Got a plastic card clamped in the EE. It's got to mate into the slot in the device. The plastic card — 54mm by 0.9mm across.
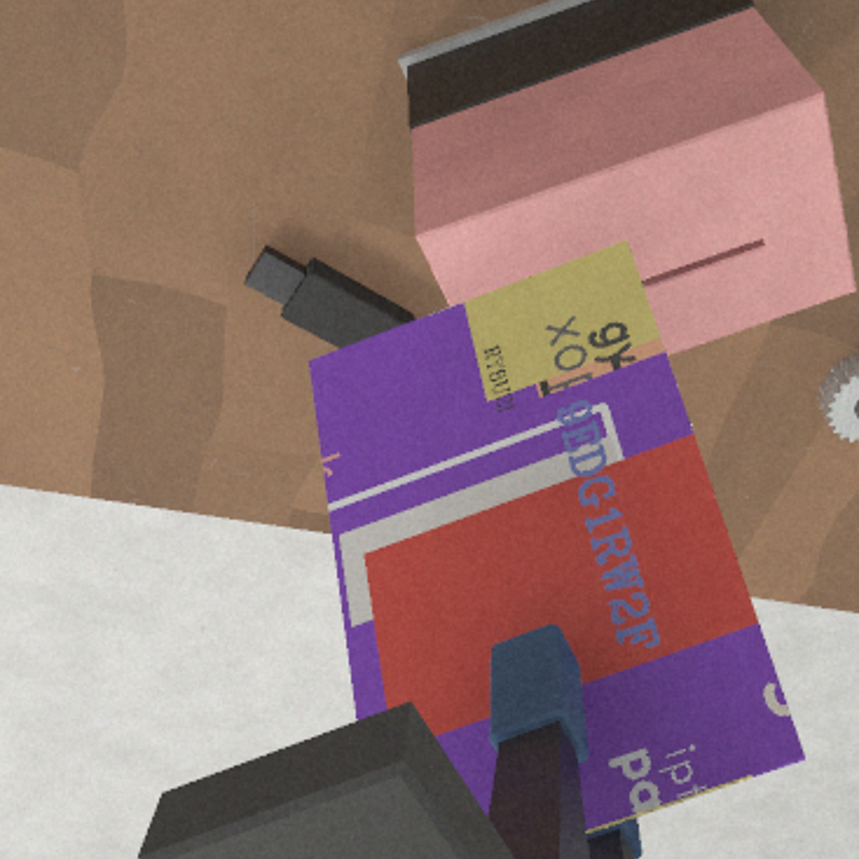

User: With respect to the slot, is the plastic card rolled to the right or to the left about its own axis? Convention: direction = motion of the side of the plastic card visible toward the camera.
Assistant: left
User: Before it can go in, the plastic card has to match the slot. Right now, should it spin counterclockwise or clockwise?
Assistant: clockwise
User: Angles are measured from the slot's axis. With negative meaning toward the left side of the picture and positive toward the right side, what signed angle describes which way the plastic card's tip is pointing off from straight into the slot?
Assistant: -2.4°
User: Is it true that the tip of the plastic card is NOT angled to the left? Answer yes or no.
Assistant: no
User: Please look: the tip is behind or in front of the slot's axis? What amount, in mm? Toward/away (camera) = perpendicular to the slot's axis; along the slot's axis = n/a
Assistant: 25 mm in front
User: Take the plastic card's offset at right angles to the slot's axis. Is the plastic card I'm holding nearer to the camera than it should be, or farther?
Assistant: It's nearer than it should be.
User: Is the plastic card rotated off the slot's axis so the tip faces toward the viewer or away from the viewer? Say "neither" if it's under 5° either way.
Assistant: toward
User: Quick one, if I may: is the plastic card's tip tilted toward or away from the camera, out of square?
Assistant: Toward
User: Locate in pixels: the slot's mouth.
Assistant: x=635, y=287
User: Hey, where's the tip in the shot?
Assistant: x=466, y=301
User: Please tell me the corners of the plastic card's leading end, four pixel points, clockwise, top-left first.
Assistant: x=316, y=356, x=618, y=241, x=619, y=245, x=319, y=360
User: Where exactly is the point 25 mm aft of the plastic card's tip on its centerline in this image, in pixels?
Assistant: x=496, y=427
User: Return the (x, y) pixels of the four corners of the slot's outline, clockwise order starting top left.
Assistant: x=508, y=327, x=760, y=240, x=762, y=247, x=511, y=334
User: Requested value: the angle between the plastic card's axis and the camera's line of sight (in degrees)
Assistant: 46.7
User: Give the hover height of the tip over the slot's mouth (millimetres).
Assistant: 36
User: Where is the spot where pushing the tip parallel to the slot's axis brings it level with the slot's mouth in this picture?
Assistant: x=456, y=202
